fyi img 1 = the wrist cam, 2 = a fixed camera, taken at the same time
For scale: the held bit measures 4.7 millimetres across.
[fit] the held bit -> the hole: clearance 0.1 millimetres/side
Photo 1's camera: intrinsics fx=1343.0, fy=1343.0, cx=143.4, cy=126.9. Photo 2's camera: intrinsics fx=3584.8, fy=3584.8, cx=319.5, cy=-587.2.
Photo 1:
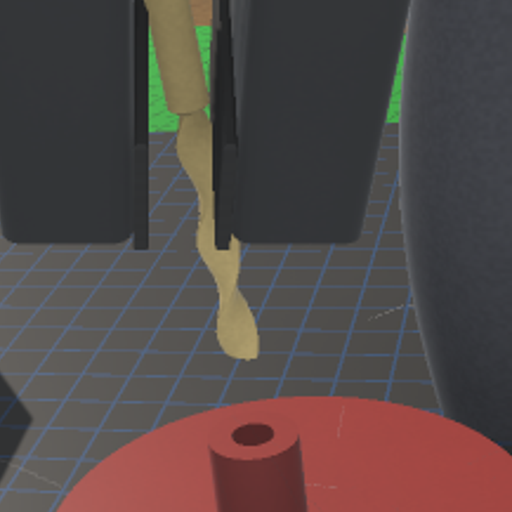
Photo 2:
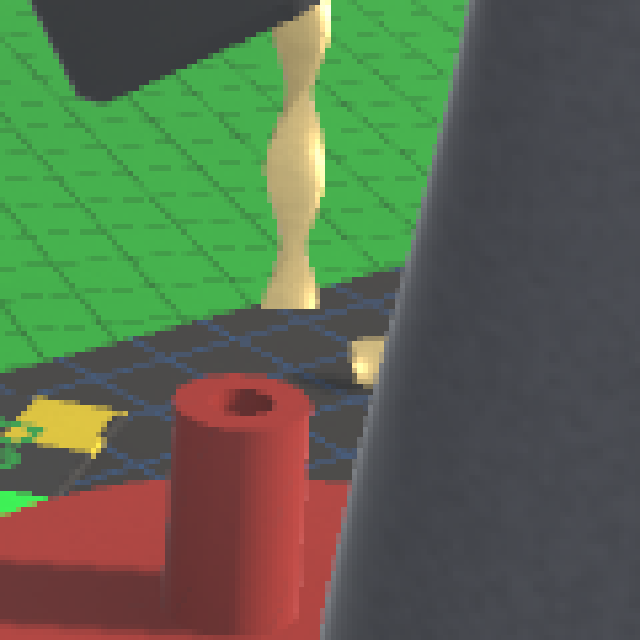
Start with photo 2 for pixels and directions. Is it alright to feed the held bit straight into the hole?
No. Tilt the held bit's top 6° toward the camera, pivoting on its leading end. Move the held bit 3.2 mm left and 1.8 mm away from the camera. Then push it straight in.

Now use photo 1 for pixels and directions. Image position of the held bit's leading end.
(241, 353)

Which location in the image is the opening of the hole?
(253, 434)

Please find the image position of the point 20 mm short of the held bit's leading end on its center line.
(208, 200)

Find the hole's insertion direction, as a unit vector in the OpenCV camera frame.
[0.13, 0.95, 0.29]

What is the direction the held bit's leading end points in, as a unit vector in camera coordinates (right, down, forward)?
[0.21, 0.91, 0.36]

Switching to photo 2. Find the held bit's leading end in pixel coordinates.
(290, 306)

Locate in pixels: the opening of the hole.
(242, 401)

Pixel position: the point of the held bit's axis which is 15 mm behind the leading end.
(297, 112)

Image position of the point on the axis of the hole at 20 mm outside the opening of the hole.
(257, 154)

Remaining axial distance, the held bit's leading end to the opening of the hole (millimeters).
8.7 mm

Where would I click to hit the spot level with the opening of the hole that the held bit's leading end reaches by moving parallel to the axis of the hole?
(283, 413)

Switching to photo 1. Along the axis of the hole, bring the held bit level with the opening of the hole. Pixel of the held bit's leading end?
(249, 418)

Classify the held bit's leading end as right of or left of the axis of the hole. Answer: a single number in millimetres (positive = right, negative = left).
-0.2
